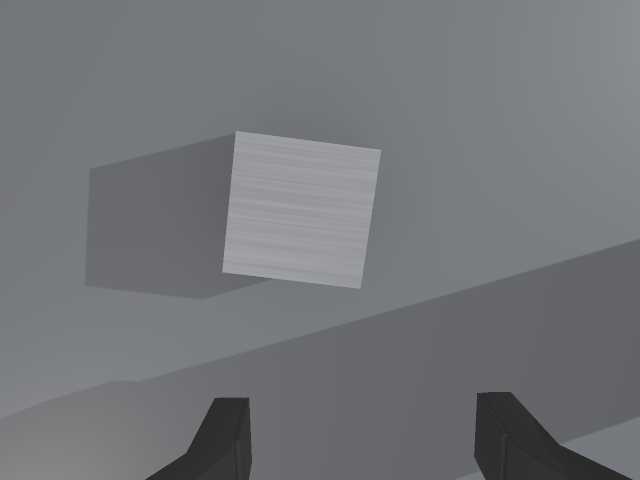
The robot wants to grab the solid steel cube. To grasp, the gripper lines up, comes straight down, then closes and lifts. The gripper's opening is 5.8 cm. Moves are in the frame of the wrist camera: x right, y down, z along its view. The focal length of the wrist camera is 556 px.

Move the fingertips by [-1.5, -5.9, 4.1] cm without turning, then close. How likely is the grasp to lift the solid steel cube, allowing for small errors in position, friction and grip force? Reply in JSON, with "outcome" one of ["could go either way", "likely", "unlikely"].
{"outcome": "likely"}
